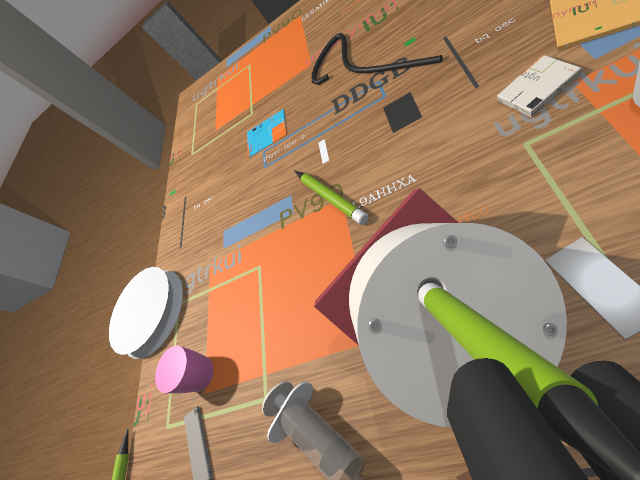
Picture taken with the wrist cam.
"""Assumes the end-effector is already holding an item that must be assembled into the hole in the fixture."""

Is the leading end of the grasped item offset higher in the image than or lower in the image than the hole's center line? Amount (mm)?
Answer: Lower, 1 mm

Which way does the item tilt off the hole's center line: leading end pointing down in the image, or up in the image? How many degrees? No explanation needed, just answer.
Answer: Up, 1 degree

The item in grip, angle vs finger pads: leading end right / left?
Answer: Right

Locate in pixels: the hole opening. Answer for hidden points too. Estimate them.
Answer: (431, 291)

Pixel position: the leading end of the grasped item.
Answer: (430, 294)

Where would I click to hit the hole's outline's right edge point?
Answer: (444, 291)

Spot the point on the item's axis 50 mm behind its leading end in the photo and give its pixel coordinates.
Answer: (472, 330)

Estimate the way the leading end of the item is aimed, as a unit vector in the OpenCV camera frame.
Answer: [0.07, -0.06, 1.00]

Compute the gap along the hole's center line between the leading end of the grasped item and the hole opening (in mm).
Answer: 4 mm

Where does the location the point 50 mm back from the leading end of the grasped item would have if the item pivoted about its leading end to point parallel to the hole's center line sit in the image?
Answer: (481, 328)

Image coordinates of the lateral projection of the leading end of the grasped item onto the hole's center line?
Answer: (434, 293)

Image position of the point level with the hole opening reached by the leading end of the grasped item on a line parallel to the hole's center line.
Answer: (427, 293)

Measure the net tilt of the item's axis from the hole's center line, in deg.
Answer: 3 degrees
